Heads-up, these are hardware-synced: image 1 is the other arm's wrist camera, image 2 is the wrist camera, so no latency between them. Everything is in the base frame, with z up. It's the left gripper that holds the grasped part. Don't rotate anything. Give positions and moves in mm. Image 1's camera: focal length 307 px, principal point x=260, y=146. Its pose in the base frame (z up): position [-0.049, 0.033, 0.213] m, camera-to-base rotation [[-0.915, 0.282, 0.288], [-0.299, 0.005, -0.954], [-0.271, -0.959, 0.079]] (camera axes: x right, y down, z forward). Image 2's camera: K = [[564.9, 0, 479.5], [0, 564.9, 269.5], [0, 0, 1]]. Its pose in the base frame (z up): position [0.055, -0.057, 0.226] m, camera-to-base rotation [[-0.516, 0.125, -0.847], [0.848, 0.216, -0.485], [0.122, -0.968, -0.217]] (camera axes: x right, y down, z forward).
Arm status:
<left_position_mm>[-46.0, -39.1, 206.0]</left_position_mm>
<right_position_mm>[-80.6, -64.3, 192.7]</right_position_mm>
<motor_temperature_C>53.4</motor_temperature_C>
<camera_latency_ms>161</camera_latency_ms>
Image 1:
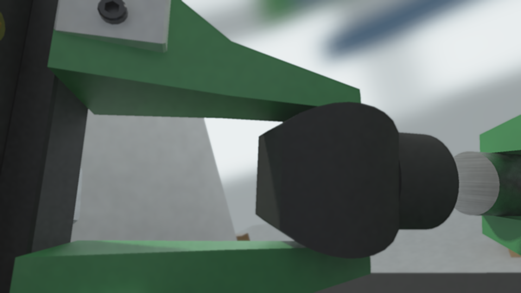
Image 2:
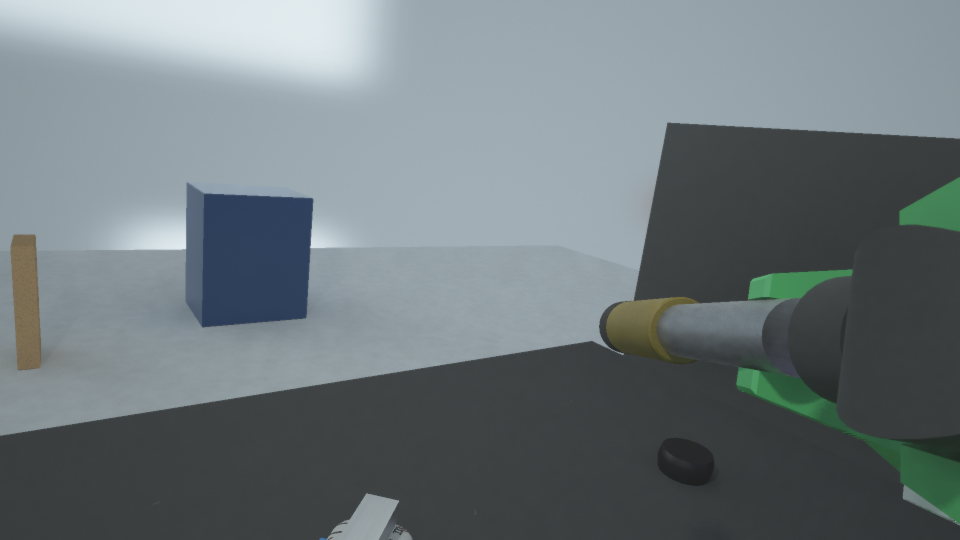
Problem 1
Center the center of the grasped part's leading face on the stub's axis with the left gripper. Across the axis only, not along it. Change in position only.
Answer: [0.0, 0.0, 0.0]
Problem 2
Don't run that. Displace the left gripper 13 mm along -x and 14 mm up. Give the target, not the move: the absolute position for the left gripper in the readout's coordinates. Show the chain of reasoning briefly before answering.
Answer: Now at [-46.0, -39.1, 206.0]
Move by [-13.0, 0.0, 14.0]
x: -46.0 - 13.0 = -59.0
y: -39.1 + 0.0 = -39.1
z: 206.0 + 14.0 = 220.0
Final answer: [-59.0, -39.1, 220.0]
